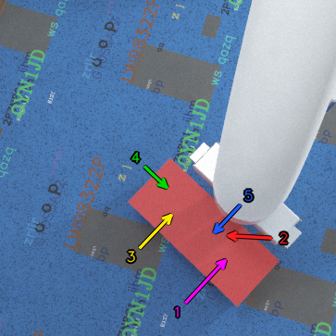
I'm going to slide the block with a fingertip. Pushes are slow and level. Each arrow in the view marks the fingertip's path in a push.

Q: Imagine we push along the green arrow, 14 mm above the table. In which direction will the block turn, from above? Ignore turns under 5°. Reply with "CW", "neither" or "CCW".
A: neither
